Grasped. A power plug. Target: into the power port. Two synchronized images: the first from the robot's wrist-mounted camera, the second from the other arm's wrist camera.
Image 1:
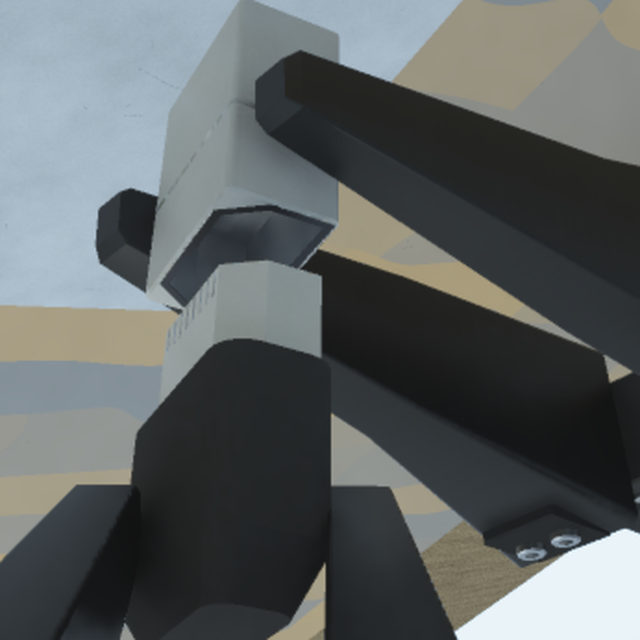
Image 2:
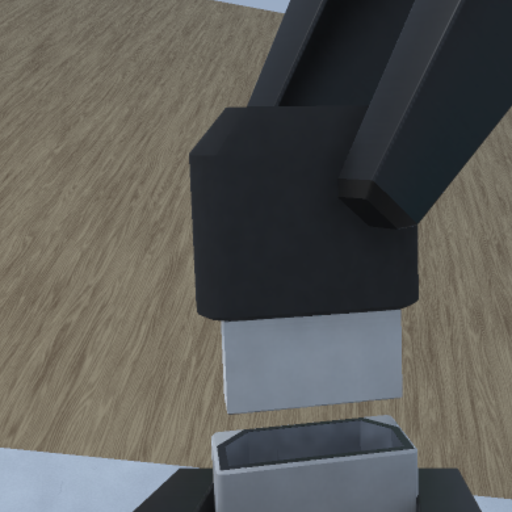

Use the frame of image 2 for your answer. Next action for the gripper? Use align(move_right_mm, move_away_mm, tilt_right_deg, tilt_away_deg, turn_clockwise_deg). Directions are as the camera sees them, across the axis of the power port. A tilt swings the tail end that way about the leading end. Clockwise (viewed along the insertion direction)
align(0.0, 0.2, 0, 0, 0)
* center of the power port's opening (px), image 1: [237, 263]
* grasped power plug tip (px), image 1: [235, 310]
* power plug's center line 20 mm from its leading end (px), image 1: [226, 458]
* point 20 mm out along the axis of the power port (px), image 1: [228, 403]
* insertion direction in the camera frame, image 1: [0.01, -0.77, 0.64]
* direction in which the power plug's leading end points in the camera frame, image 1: [0.00, -0.77, 0.64]
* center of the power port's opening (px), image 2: [311, 440]
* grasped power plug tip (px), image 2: [310, 393]
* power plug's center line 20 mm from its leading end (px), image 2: [306, 253]
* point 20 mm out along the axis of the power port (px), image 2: [307, 302]
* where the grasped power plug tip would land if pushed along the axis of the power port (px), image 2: [311, 440]
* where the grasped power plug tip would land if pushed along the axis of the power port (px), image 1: [239, 264]
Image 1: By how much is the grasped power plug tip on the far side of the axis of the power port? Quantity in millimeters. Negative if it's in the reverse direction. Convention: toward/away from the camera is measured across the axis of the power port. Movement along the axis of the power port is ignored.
0
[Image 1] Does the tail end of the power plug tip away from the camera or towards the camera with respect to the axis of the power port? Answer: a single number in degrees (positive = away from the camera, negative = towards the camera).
0
